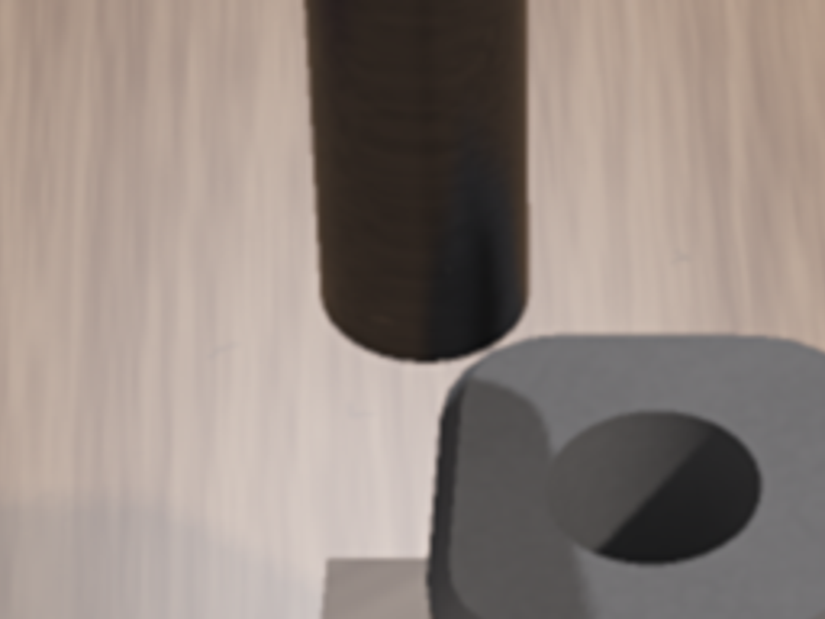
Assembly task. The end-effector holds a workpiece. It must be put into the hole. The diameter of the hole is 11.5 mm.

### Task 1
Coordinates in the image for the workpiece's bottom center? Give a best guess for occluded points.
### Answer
(424, 289)

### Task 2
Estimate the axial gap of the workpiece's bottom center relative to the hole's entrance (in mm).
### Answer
6.0 mm

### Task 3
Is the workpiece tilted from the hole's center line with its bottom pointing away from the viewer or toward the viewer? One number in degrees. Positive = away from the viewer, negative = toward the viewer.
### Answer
+1

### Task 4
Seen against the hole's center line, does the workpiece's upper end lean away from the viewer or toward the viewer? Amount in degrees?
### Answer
Toward, 1 degree

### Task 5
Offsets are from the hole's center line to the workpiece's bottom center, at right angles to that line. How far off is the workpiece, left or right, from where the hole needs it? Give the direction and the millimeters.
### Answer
11.1 mm left

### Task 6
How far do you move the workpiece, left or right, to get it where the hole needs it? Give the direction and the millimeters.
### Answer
11.1 mm right

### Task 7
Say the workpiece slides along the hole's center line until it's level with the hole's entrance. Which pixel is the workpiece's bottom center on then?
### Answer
(434, 371)

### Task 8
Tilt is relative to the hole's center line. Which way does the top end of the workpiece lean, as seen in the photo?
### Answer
Right

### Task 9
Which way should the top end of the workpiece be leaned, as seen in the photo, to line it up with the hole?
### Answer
Left

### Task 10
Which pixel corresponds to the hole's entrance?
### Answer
(653, 487)

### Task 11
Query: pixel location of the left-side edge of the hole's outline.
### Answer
(545, 495)

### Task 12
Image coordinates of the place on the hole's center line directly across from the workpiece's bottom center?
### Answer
(648, 405)

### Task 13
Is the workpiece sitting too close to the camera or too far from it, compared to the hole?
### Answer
Too far

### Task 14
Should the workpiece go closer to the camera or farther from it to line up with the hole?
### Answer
Closer

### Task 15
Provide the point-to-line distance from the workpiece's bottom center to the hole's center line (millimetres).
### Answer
14.8 mm
